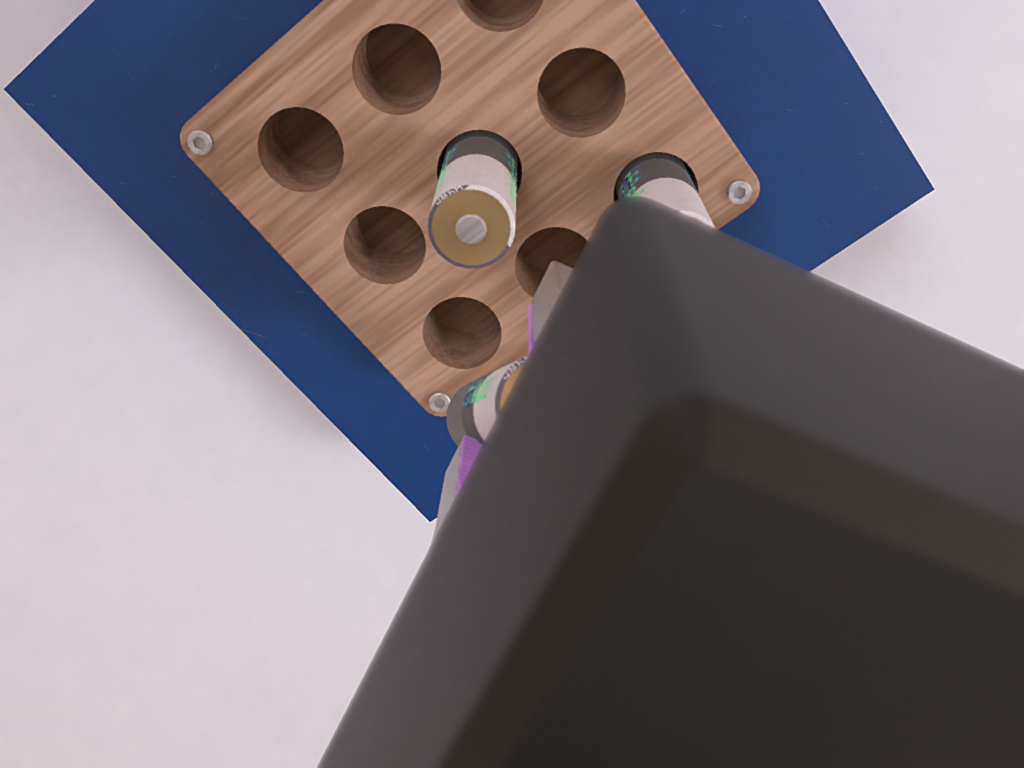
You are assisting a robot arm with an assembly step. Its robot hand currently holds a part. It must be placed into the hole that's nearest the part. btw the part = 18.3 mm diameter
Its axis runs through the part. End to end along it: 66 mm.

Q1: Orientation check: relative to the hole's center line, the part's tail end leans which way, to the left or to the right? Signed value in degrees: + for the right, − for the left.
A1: 8
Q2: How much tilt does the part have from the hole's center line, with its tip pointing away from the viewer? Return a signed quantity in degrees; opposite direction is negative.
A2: 32
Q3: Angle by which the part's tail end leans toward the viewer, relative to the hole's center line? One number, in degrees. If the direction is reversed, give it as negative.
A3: 32
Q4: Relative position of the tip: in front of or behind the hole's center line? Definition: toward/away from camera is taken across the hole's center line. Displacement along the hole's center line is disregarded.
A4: Behind
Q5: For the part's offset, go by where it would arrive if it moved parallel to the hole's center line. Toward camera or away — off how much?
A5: 4 mm away from the camera.
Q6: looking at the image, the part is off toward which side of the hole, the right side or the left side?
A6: the right side
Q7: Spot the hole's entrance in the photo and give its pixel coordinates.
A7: x=462, y=333
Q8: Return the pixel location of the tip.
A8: x=484, y=418
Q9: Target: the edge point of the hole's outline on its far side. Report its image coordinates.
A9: x=458, y=368
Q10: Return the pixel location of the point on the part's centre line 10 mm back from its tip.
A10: x=492, y=416
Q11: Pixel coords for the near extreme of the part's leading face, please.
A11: x=485, y=379
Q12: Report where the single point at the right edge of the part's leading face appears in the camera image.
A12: x=522, y=422
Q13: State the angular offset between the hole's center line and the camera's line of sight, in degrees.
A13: 25
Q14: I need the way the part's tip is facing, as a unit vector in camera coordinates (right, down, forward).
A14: [-0.19, 0.07, 0.98]
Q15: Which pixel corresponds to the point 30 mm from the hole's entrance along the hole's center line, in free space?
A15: x=454, y=386
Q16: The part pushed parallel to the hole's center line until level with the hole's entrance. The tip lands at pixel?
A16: x=489, y=351
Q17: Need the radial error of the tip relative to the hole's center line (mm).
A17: 9
